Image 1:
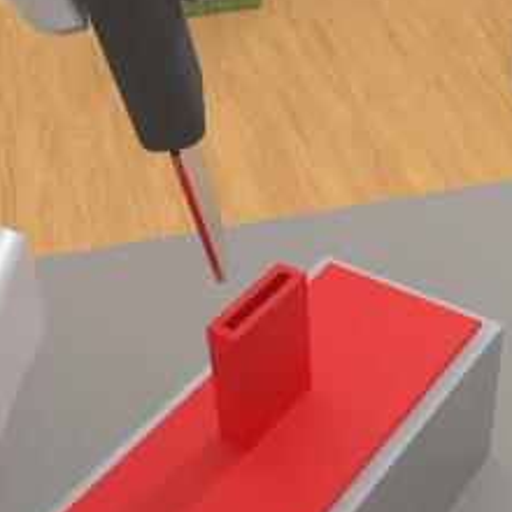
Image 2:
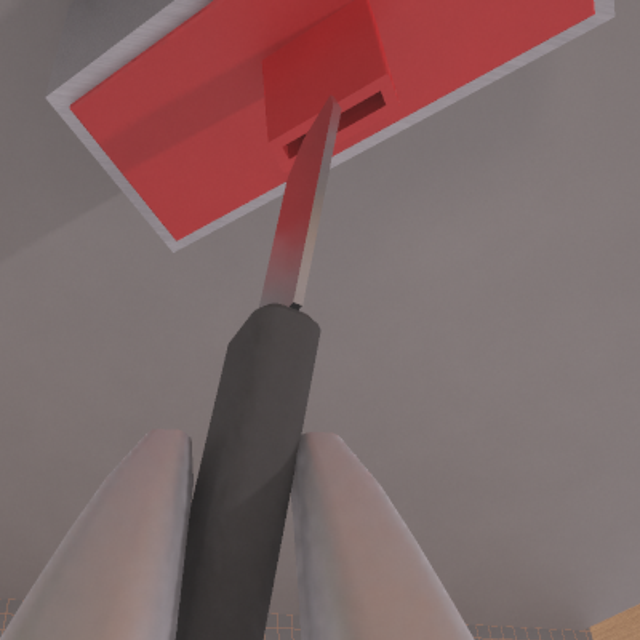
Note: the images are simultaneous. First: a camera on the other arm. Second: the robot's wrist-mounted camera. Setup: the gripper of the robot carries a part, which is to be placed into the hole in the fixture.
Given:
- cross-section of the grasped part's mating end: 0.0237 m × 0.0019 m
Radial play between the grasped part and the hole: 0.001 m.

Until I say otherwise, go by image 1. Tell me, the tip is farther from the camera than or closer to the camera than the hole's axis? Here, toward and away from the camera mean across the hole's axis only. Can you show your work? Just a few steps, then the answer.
Image 1: tip at (224, 259), hole at (257, 300)
Image 2: tip at (318, 119), hole at (332, 126)
Let g be the gap along the axis, d the offset away from image 1's camera, and s the offset to the right in image 1
s ≈ -7.3 mm
In image 1 it looks 10.9 mm out along the axis: 0.77 g + 0.64 d + 0.01 s = 10.9
In image 2 it looks -2.4 mm out along the axis: 0.51 g - 0.7 d + 0.5 s = -2.4
Solving: g = 9.8 mm, d = 5.4 mm
Answer: farther
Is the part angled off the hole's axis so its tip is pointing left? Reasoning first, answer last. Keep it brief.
Tip at (224, 259)
50 mm back along its center line: (178, 128)
If it were straight, that would be at (204, 79)
The difference has a component of 29.3 px left
At about 4.68 px/mm, that's 29.3 / 4.68 = 6.3 mm
Its tail end leans asin(6.3 / 50) = 7° that way, so its tip points right
Answer: no
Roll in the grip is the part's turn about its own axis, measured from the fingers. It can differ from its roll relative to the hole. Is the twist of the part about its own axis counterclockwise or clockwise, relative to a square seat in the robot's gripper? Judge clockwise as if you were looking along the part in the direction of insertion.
clockwise
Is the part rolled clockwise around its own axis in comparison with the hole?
no
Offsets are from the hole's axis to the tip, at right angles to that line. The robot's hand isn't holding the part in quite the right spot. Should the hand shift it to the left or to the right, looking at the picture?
It should shift it to the right.
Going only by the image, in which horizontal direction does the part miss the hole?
Leftward
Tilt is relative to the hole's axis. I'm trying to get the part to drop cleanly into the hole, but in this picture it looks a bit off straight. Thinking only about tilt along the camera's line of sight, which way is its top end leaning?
Toward the camera
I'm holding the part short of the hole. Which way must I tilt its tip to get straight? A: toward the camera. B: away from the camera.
A
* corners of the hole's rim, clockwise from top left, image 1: (220, 325), (281, 271), (293, 276), (233, 331)
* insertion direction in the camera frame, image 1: [0.01, 0.76, 0.65]
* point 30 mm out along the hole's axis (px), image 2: (346, 203)
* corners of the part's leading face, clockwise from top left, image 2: (330, 94), (334, 96), (306, 141), (303, 139)
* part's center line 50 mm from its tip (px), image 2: (277, 310)
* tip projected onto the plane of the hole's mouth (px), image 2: (314, 95)
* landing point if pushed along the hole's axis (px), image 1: (227, 289)
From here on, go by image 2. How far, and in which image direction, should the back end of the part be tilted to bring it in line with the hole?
16° to the right
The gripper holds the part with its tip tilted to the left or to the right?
The tip is tilted to the right.
